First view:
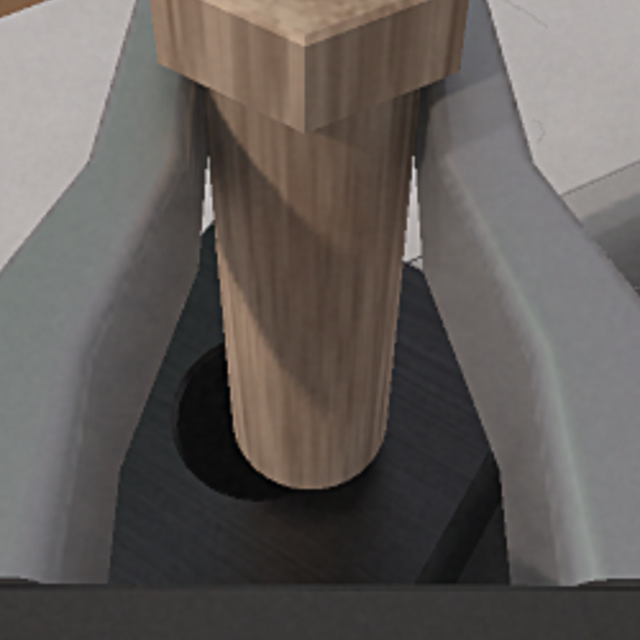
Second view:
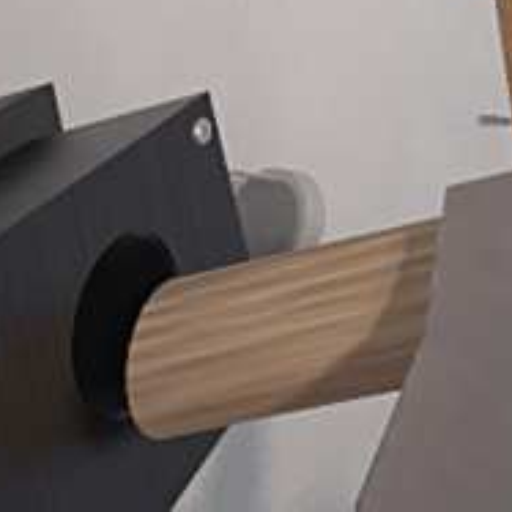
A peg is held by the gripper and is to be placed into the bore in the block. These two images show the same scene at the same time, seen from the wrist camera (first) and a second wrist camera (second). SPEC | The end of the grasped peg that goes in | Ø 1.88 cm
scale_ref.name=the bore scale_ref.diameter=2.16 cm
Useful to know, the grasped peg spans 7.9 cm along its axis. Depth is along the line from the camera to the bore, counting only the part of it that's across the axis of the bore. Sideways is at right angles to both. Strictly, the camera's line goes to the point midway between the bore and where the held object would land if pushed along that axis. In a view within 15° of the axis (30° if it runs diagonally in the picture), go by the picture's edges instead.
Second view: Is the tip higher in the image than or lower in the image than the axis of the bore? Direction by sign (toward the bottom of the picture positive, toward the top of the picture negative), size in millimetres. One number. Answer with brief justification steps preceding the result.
Tip at [171, 354], bore at [130, 319]
Gap along the axis ≈ 4.7 mm
Pushed straight in, it lands at [144, 360]
Its miss has a component of 45.9 px toward the bottom of the picture
Scale that way ≈ 8.33 px/mm
Offset = 45.9 / 8.33 = 5.5 mm
Answer: 5.5
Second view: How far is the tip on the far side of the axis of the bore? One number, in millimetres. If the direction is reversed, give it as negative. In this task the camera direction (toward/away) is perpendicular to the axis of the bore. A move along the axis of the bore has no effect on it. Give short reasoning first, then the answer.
The second view: tip at [171, 354], bore at [130, 319]
The first view: tip at [310, 415], bore at [261, 413]
Let g be the gap along the axis, d the offset away from the second view's camera, and s the offset downward in the second view
s ≈ 5.5 mm
In the second view it looks 6.0 mm out along the axis: 0.77 g + 0.64 d - 0.01 s = 6.0
In the first view it looks 5.8 mm across the axis (right is positive): 0.9 d + 0.44 s = 5.8
Solving: g = 4.7 mm, d = 3.8 mm
Answer: 3.8
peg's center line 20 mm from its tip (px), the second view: [289, 328]
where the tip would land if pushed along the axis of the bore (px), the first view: [310, 432]
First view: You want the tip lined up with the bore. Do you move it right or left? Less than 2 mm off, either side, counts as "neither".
left
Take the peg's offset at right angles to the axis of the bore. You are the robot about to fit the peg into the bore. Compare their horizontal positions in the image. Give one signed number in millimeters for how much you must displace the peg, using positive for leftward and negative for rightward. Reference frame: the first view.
+6.0 mm
